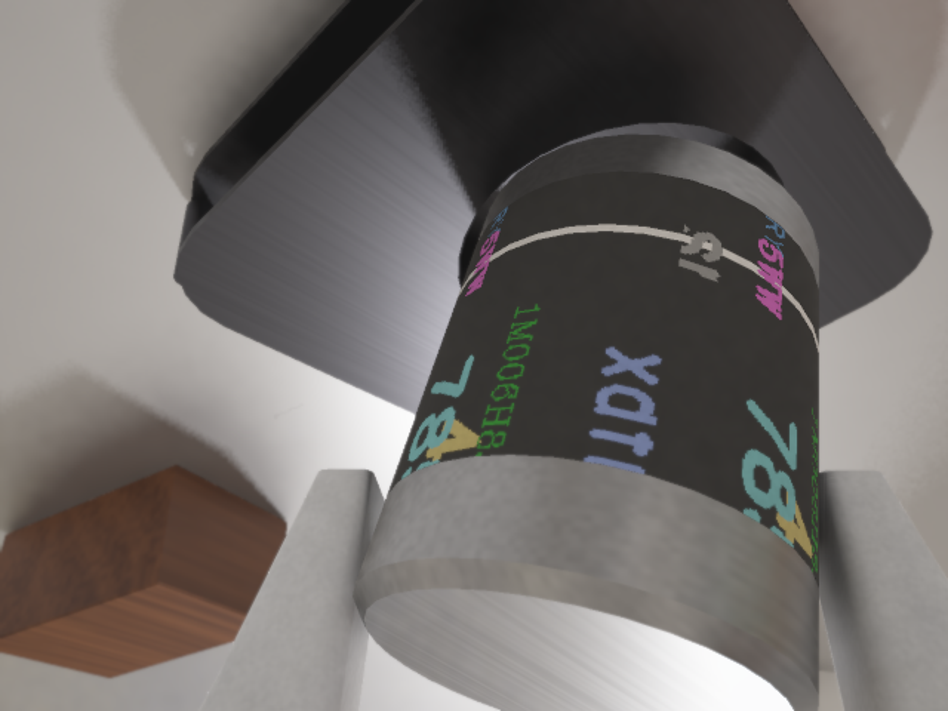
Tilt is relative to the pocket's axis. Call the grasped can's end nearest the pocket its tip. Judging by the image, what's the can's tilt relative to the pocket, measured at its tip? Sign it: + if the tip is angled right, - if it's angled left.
19°
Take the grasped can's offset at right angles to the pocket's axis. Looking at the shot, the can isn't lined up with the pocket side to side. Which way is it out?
Right
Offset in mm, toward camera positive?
10.0 mm
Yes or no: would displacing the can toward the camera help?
No
